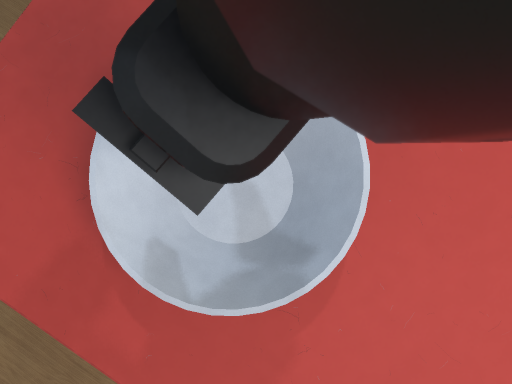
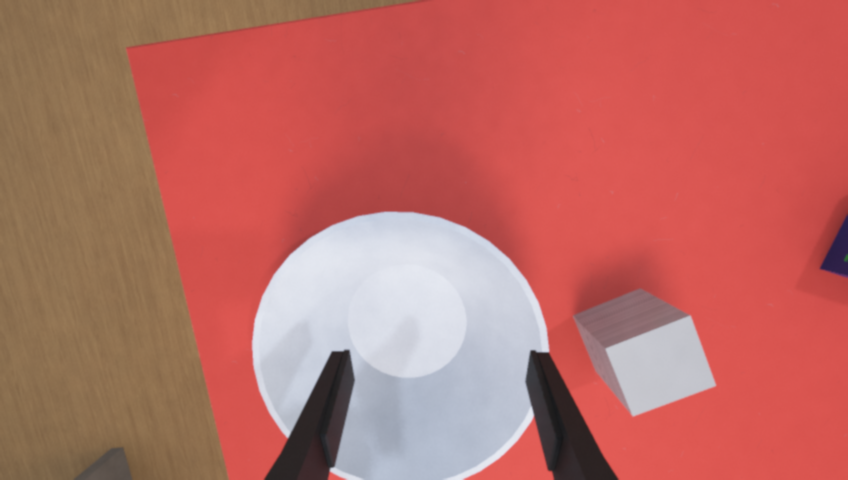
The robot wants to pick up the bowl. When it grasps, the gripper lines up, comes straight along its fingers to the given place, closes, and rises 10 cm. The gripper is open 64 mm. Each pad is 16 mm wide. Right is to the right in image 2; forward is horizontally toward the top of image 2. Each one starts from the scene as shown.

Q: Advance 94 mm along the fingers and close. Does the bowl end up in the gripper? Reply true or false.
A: false

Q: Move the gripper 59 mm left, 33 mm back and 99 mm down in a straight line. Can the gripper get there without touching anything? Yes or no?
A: No

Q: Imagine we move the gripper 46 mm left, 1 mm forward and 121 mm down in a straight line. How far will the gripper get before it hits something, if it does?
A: About 91 mm
